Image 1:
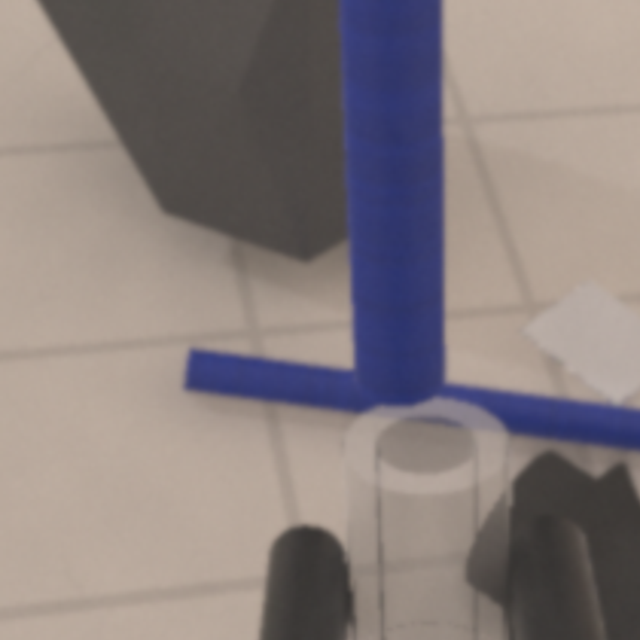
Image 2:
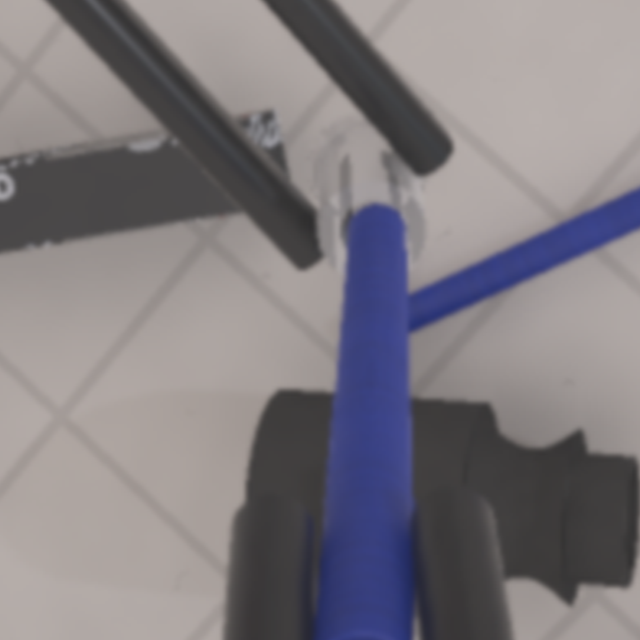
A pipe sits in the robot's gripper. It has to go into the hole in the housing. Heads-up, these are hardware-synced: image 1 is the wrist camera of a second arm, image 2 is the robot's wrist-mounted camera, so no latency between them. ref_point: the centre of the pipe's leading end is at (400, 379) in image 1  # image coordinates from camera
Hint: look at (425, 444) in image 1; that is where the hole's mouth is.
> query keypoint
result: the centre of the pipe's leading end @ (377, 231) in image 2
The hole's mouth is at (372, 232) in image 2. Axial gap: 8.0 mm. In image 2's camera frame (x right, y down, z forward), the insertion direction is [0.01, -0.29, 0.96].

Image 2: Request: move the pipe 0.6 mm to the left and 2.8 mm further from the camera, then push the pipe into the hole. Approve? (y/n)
No. Swing the pipe's rear end 2° to the right and 3° further from the camera, pivoting on its leading end. Then make that move, and guide it straight in.
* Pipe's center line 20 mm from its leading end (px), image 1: (395, 173)
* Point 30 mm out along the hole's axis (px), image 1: (420, 132)
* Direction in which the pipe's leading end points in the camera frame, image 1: [0.03, 0.86, 0.51]
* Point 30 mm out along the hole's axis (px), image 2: (379, 314)
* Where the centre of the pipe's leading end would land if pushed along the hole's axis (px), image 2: (375, 212)
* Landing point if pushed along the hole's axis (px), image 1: (402, 457)
